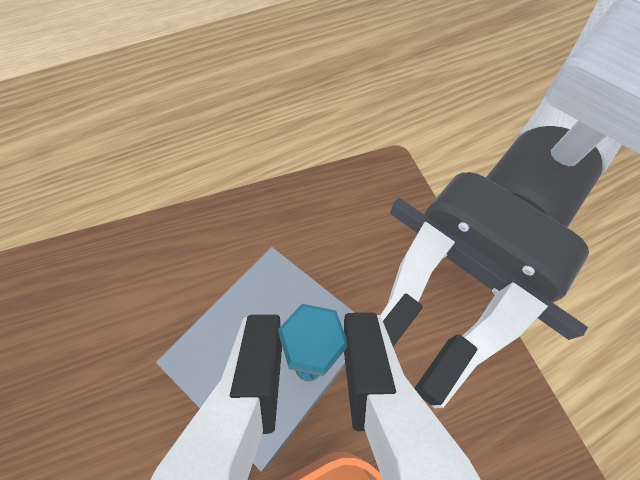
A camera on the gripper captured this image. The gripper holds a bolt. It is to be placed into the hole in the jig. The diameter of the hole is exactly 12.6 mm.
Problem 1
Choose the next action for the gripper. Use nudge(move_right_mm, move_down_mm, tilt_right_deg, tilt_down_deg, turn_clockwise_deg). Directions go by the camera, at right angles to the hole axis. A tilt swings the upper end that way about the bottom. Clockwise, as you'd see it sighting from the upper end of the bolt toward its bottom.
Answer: nudge(0.0, 0.0, -1, -1, 0)
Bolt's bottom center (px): [308, 366]
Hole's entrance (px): [308, 366]
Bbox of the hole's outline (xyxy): [295, 352, 322, 381]
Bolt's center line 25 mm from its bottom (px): [310, 357]
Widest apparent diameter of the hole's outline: 29 px
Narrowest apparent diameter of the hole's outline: 27 px
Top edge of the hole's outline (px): [309, 352]
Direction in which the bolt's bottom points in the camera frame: [-0.05, 0.45, 0.89]
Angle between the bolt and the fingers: 55 deg
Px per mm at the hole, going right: 2.2
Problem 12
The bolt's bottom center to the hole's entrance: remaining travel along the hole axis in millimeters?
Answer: Unclear when looking along the axis: roughly 0 to 6 mm. A look from the side would settle it.
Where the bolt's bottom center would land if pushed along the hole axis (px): [308, 366]
